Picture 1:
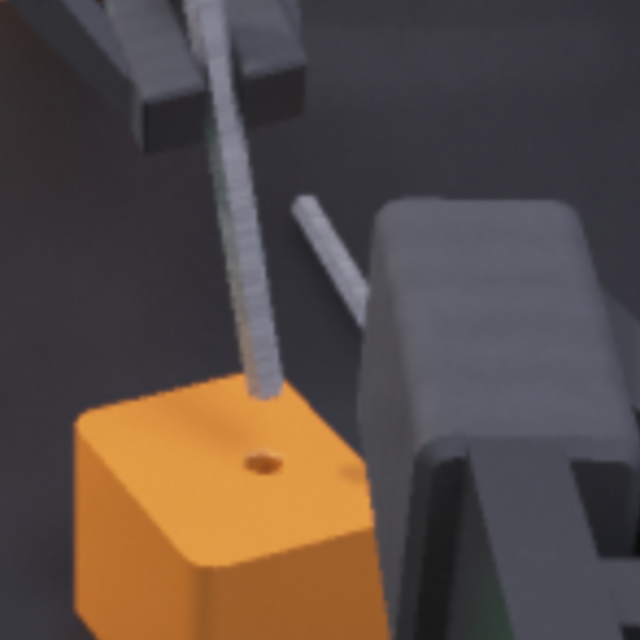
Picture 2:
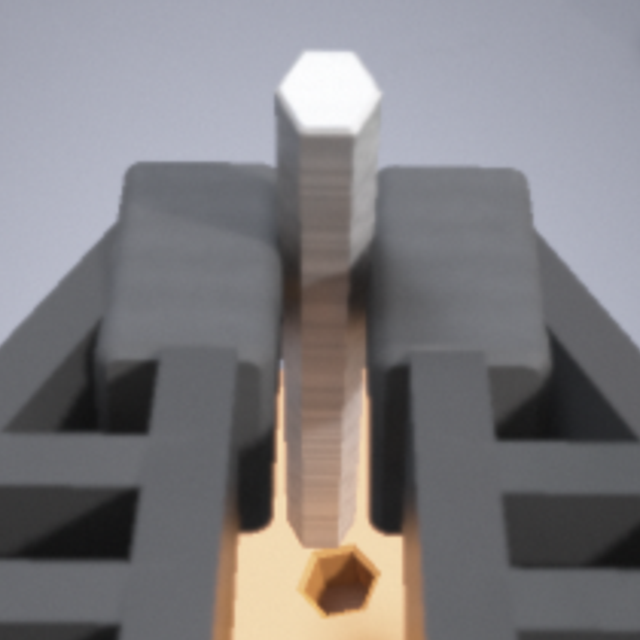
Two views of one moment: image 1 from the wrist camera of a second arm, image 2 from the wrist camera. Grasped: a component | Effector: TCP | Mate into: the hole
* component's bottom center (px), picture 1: [266, 393]
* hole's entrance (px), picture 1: [264, 462]
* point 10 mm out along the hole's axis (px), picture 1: [267, 382]
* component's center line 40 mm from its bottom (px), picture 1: [209, 36]
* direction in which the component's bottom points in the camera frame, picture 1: [0.17, 0.89, 0.42]
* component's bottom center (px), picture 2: [320, 521]
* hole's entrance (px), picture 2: [338, 580]
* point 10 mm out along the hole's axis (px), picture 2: [316, 506]
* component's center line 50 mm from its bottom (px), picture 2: [328, 108]
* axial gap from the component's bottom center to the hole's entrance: 8.5 mm
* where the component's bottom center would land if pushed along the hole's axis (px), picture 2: [339, 583]
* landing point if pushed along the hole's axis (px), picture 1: [263, 461]

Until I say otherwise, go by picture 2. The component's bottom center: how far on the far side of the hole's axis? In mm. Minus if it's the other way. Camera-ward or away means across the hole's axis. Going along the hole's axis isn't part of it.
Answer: -0.2

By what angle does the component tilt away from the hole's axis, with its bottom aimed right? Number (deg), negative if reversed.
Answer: -5

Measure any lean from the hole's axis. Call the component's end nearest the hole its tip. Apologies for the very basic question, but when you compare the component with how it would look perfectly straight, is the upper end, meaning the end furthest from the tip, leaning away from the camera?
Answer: No

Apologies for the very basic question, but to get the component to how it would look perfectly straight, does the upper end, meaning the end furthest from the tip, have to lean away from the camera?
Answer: Yes

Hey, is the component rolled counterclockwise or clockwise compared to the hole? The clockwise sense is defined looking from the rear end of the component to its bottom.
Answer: clockwise

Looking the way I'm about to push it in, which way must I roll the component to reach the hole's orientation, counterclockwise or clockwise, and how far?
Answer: Counterclockwise, 10°.

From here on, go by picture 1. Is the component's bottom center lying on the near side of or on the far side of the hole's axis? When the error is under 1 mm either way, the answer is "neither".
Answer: neither

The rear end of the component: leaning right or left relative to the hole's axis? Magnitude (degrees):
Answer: left, 10°

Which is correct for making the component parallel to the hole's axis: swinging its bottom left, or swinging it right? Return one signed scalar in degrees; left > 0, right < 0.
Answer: 10
